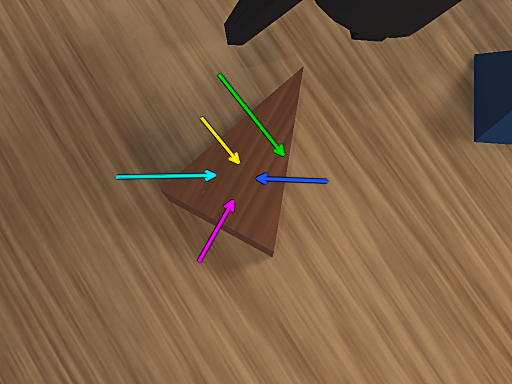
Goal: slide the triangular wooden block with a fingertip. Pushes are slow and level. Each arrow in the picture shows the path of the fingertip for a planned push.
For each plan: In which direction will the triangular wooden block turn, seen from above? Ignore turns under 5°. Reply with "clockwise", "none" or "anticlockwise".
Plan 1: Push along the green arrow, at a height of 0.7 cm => clockwise
